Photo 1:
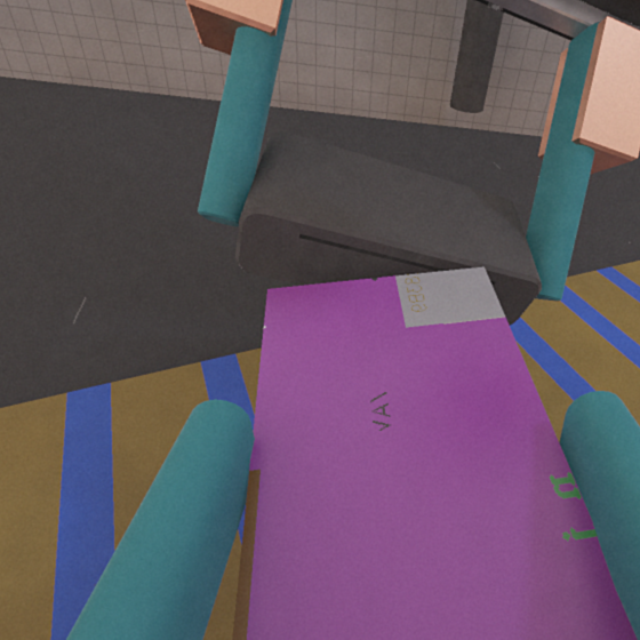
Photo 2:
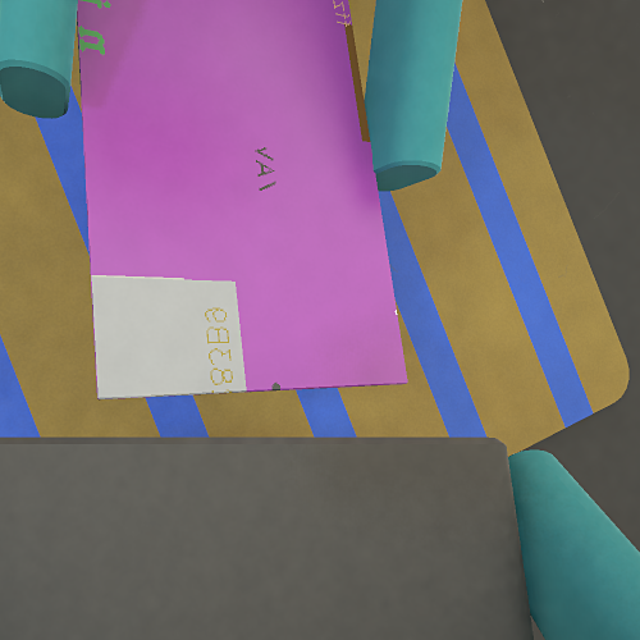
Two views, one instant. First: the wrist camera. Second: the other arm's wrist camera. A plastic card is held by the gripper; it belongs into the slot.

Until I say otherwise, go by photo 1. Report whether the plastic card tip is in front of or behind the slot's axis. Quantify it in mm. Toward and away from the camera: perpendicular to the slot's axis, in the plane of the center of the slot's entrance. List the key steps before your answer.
Photo 1: tip at (378, 278), slot at (403, 261)
Photo 2: tip at (270, 390), slot at (230, 439)
Let g be the gap along the axis, d the offset away from photo 1's camera, and s the offset to the right in photo 1
s ≈ -6.4 mm
In photo 1 it looks 4.0 mm out along the axis: 0.66 g + 0.75 d + 0.03 s = 4.0
In photo 2 it looks 7.7 mm out along the axis: 0.99 g - 0.09 d + 0.04 s = 7.7
Solving: g = 7.9 mm, d = -1.4 mm
Answer: in front, 1.4 mm
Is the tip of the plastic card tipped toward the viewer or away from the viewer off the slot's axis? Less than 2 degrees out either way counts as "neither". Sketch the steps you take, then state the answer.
If it were straight, the plastic card would be seen about 44° from end-on
It's seen about 41° from end-on
Its rear end leans 44 - 41 = 3° toward the viewer, so its tip points away from the viewer
Answer: away
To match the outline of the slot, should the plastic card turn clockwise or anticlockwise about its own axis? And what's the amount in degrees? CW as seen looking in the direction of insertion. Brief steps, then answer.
Across its tip, its midline runs from (273, 289) to (478, 268)
Matched to the slot, that would run from (272, 260) to (469, 293)
So it's rolled about 20° anticlockwise
Answer: clockwise, 20 degrees
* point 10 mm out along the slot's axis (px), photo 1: (404, 287)
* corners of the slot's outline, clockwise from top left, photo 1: (304, 234), (492, 281), (490, 284), (303, 238)
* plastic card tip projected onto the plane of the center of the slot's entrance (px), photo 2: (271, 440)
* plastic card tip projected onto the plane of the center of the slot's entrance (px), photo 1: (378, 257)
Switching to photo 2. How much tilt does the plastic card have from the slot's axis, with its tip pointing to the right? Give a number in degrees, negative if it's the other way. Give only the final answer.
5
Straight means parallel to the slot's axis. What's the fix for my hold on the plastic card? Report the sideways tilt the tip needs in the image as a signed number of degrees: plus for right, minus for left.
-5°
